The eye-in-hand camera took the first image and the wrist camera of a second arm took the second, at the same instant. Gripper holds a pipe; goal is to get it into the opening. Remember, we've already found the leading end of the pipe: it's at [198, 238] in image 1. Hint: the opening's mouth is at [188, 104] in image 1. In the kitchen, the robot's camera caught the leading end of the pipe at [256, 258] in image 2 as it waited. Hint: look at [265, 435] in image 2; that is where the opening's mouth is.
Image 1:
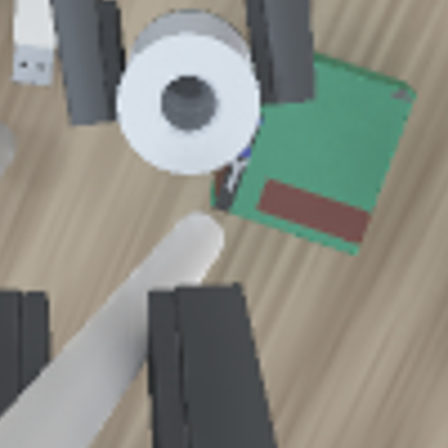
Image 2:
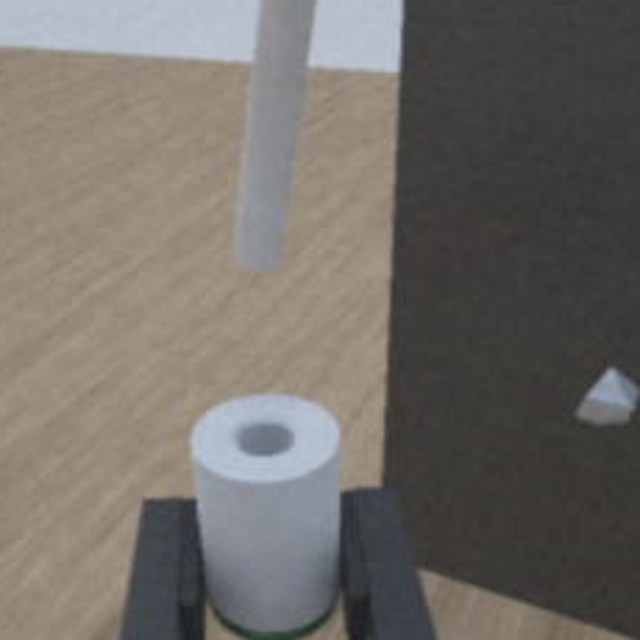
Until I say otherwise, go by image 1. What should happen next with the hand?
Swing the pipe's rear end 9 deg right and 4 deg toward the bottom of the picture, pivoting on its leading end. Shift the pipe 1.7 mm left and 13.4 mm toward the top of the picture. Then slide it straight in.
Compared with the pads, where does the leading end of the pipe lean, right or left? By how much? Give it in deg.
14 deg right
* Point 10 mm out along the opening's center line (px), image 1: [187, 119]
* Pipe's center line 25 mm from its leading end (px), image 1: [161, 285]
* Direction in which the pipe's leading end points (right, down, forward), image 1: [0.27, -0.07, 0.96]
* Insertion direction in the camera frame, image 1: [0.11, -0.15, 0.98]
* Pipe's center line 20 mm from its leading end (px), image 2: [273, 115]
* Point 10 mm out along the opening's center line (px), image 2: [261, 371]
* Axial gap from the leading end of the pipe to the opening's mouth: 19.9 mm
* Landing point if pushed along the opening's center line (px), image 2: [262, 381]
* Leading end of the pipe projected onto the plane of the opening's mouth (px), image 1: [198, 197]
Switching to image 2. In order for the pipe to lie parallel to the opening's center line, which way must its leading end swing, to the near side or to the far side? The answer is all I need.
Near side
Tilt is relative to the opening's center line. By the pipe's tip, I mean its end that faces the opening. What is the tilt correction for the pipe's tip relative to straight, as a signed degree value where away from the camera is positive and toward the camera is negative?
-6°
